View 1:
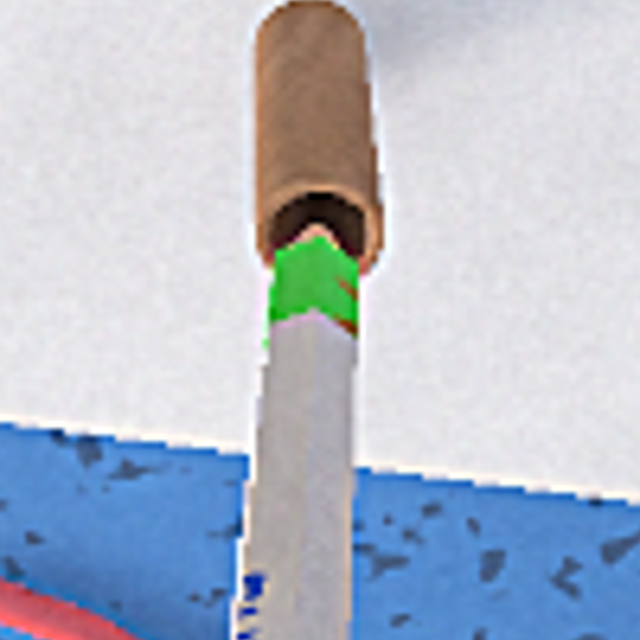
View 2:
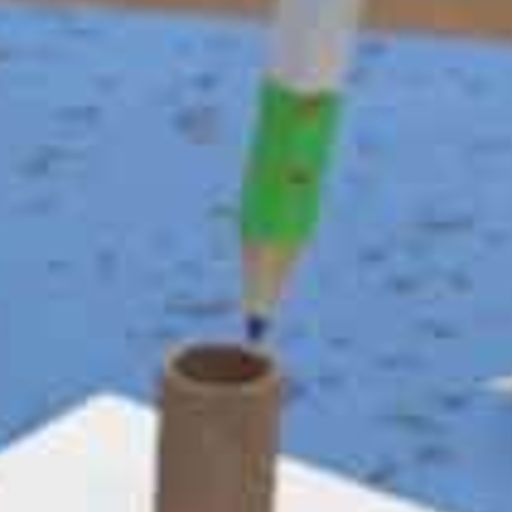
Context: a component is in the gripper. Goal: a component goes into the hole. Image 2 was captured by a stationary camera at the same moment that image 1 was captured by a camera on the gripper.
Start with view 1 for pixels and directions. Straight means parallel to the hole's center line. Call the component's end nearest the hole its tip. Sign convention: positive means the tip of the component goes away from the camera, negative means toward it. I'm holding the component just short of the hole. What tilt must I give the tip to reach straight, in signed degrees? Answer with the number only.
-6

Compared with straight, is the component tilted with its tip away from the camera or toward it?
It's tilted with its tip away from the camera.

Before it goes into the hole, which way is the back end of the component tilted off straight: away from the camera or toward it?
The back end is tilted 6° toward the camera.

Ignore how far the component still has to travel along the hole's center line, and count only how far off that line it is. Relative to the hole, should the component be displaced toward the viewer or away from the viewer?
Away from the viewer

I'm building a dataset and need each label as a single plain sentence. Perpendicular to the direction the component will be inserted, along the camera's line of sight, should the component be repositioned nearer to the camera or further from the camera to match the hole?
It should be repositioned further from the camera.

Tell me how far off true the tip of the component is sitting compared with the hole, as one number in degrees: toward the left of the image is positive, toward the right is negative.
-3°

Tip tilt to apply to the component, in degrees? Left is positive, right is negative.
+3°
